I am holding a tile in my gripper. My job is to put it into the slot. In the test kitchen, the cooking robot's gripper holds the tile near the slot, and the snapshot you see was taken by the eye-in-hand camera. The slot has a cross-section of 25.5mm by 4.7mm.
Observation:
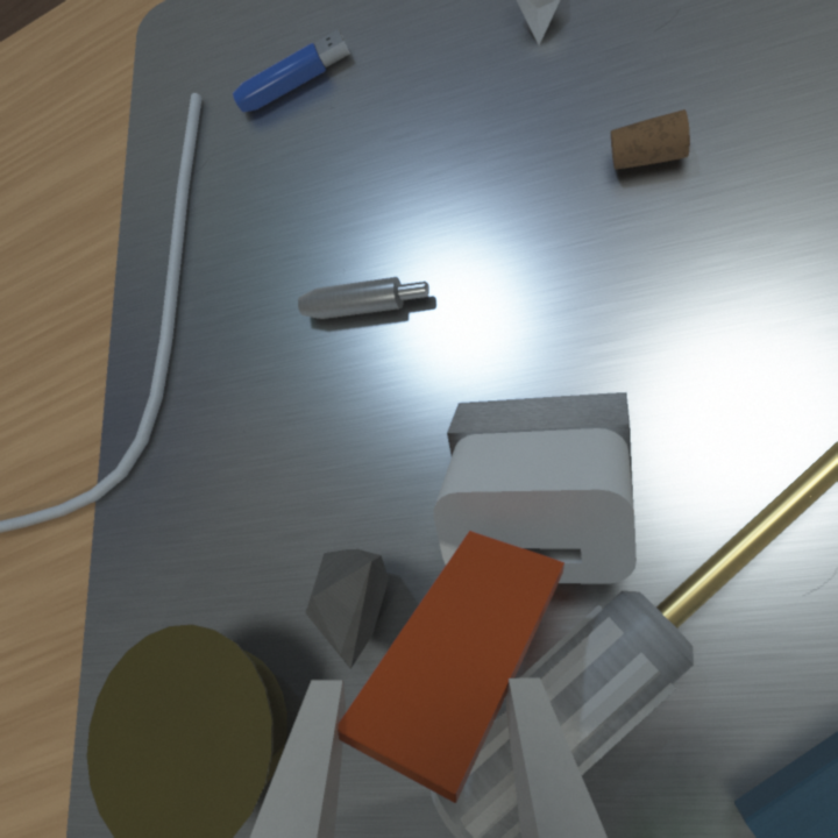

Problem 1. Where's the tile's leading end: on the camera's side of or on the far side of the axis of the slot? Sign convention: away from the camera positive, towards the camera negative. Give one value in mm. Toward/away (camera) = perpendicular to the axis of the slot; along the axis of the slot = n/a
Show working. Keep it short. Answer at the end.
Leading end at (515, 550), slot at (529, 555)
Gap along the axis ≈ 6.6 mm
Pushed straight in, it lands at (518, 532)
Its miss has a component of 20.6 px towards the camera
Scale that way ≈ 3.04 px/mm
Offset = 20.6 / 3.04 = 6.8 mm
=> -6.8

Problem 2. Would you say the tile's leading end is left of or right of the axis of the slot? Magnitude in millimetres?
Left, 3.6 mm

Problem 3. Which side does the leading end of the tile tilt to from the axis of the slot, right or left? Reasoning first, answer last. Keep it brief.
Leading end at (515, 550)
50 mm back along its center line: (414, 726)
If it were straight, that would be at (485, 743)
The difference has a component of 74.2 px left
At about 5.68 px/mm, that's 74.2 / 5.68 = 13.1 mm
Its tail end leans asin(13.1 / 50) = 15° that way, so its leading end points right
=> Right

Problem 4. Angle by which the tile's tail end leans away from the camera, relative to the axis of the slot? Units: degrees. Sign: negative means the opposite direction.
+3

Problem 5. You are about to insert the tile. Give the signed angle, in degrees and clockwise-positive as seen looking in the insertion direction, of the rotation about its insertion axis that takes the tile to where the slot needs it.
-10°

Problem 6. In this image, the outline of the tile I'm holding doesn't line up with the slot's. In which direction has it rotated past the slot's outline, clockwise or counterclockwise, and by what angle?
Clockwise, 10°.
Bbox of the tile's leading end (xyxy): [469, 529, 564, 572]
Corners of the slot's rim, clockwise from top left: (479, 548), (580, 548), (582, 563), (481, 562)
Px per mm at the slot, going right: 4.0
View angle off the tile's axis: 47°
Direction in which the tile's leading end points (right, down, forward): [0.48, -0.49, 0.73]
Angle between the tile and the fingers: 29°
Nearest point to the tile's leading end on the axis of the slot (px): (527, 573)
